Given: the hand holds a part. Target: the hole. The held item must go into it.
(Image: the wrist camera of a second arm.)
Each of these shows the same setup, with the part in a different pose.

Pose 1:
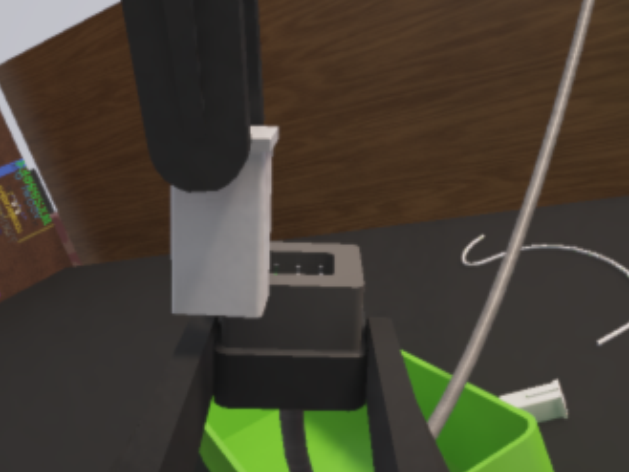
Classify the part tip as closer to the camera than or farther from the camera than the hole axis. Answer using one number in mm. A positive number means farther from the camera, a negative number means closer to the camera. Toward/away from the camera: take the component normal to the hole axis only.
-20.0

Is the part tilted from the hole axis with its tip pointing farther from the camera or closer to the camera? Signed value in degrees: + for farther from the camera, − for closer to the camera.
-3.0

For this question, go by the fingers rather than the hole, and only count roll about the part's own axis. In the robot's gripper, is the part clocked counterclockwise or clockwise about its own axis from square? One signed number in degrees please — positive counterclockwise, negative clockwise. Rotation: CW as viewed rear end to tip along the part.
0.1

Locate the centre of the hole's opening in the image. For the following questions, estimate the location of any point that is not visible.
(294, 262)

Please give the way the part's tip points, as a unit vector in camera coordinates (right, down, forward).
[-0.05, 0.97, 0.24]

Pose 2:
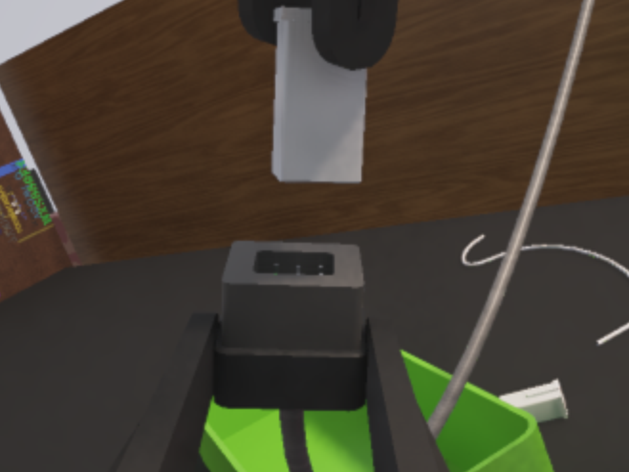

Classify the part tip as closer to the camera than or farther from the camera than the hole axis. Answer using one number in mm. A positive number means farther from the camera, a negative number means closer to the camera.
-5.0

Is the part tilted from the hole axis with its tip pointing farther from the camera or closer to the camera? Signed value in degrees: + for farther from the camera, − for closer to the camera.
-6.9

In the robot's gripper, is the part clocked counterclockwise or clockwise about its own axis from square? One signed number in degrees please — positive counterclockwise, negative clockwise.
-30.9

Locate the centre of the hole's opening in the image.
(294, 262)

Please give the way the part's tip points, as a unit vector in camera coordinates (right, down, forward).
[-0.05, 0.98, 0.17]
